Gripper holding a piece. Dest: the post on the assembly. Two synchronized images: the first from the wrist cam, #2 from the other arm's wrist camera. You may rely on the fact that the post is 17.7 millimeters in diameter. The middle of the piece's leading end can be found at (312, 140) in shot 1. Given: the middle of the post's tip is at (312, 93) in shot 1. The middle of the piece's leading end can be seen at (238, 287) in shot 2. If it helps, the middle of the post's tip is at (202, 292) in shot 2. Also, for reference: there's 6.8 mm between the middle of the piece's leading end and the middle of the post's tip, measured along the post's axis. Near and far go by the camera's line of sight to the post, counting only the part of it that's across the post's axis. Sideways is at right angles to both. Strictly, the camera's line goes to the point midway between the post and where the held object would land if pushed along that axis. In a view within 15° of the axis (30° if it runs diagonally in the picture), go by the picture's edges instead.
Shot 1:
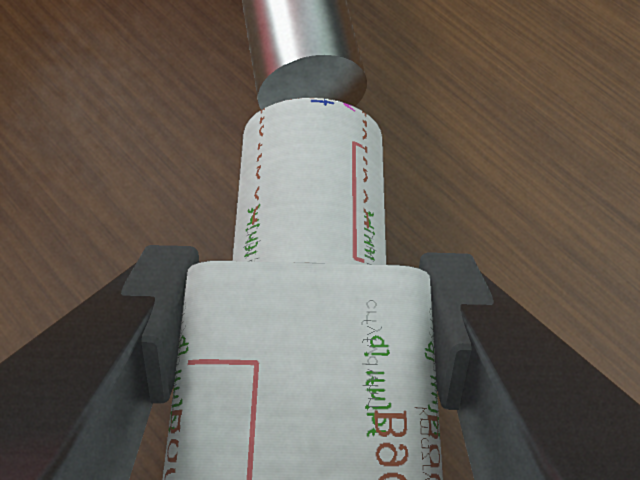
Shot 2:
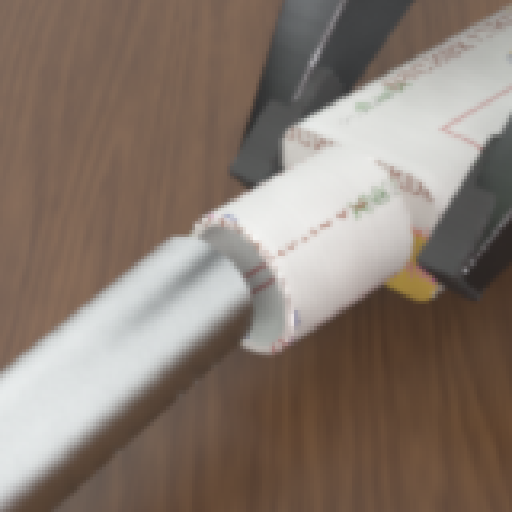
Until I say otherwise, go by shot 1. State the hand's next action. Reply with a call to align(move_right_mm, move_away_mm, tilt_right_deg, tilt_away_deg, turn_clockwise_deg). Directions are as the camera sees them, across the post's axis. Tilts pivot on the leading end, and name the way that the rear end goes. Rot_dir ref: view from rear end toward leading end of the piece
align(1.5, -2.6, 11, 2, 0)
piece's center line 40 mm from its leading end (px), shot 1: (305, 399)
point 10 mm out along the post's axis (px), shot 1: (323, 146)
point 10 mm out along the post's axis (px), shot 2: (244, 257)
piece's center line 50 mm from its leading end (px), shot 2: (465, 147)
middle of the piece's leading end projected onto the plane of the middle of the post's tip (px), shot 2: (210, 311)
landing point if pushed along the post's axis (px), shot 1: (305, 105)
